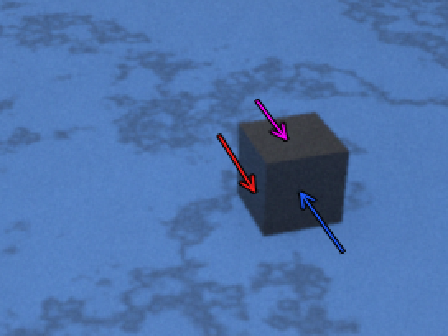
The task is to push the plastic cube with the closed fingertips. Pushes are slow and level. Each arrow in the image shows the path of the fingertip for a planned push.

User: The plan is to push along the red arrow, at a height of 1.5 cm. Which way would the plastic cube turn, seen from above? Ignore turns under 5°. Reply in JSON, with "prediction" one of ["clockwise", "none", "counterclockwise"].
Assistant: {"prediction": "counterclockwise"}
